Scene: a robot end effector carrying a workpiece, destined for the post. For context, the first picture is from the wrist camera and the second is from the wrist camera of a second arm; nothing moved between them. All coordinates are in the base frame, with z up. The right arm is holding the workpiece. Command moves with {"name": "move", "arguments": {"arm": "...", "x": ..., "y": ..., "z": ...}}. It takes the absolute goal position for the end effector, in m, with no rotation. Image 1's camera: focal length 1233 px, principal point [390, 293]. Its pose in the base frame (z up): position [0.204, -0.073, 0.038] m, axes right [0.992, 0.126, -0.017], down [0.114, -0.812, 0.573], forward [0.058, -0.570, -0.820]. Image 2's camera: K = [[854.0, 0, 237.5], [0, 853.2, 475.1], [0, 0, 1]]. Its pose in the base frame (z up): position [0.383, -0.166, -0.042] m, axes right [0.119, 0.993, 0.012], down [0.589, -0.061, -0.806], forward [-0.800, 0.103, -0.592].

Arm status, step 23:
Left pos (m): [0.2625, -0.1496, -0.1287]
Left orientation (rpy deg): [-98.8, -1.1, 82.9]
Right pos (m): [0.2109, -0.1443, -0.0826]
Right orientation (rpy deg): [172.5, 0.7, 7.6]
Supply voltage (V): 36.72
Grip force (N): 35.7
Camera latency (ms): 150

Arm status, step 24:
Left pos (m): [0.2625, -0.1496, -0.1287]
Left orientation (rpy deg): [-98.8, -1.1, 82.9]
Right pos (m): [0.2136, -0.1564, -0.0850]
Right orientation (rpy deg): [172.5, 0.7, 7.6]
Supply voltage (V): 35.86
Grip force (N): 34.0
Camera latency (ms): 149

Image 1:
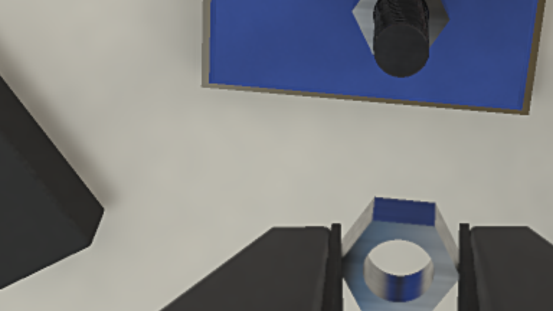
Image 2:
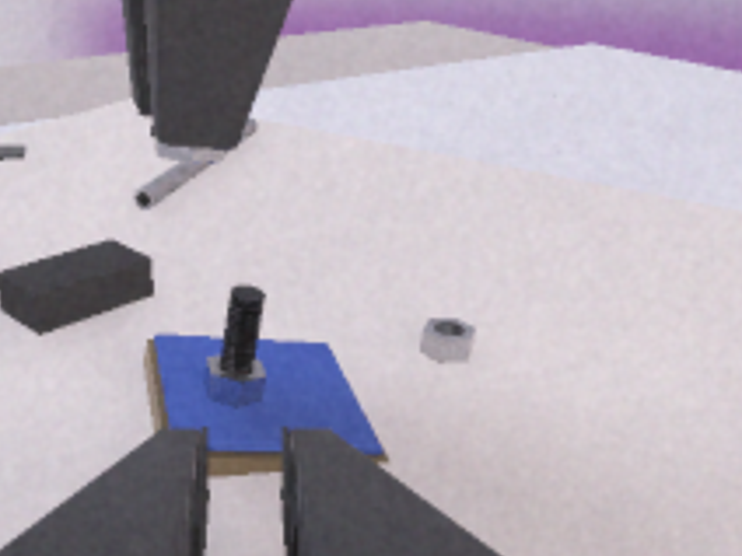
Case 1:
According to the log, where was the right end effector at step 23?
[0.2109, -0.1443, -0.0826]
